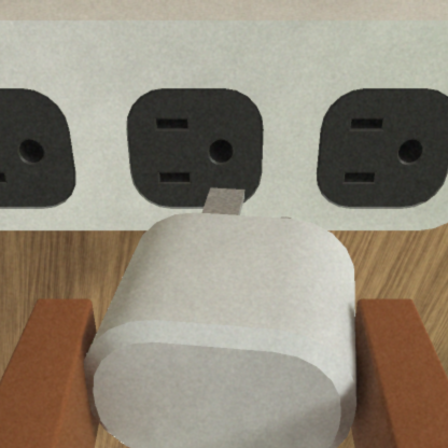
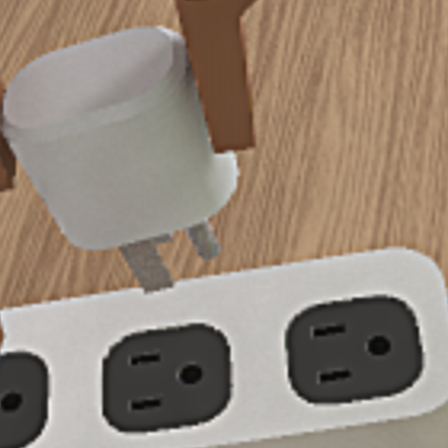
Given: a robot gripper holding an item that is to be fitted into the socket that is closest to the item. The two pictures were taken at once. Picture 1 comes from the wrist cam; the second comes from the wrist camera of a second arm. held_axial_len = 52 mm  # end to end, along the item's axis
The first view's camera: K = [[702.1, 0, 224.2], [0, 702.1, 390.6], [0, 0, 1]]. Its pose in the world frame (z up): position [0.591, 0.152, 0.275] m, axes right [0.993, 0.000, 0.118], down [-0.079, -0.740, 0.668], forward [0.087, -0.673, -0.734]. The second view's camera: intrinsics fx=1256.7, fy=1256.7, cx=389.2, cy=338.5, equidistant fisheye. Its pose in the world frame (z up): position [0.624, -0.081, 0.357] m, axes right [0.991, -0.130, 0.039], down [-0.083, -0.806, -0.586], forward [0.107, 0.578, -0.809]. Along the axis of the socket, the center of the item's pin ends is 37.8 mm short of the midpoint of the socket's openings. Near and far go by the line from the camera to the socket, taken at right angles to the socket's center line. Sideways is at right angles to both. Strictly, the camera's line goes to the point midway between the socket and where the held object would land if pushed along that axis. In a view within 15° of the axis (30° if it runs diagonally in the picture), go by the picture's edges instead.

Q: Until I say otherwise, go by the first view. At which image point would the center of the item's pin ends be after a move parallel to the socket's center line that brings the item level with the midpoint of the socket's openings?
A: [249, 142]
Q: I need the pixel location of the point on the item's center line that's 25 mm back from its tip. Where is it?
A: [239, 296]
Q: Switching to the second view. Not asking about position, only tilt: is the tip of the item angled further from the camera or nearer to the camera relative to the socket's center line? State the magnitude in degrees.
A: nearer, 4°
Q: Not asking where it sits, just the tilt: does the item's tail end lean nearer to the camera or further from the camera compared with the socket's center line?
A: further
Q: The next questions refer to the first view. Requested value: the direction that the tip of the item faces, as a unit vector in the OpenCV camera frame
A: [0.13, -0.64, 0.76]
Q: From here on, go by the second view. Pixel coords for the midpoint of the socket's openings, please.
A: [165, 377]
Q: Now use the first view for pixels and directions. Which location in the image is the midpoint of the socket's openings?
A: [195, 152]
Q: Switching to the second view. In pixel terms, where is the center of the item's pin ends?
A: [183, 259]
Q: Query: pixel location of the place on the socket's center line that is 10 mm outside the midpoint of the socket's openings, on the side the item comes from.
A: [155, 352]
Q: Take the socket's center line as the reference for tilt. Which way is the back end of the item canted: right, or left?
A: It's canted left.
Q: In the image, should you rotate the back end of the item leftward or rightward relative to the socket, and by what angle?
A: Rightward, 7°
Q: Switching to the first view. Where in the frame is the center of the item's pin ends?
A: [254, 225]
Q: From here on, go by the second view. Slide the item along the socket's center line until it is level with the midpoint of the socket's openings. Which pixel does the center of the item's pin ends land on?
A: [217, 361]
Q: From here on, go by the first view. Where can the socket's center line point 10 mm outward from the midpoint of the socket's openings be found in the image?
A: [194, 171]
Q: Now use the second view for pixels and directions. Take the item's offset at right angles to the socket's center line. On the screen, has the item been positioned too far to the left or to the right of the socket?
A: It has been positioned too far to the right.
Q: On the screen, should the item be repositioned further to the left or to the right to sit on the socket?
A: It should be repositioned further to the left.
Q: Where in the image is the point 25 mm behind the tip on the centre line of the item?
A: [140, 178]
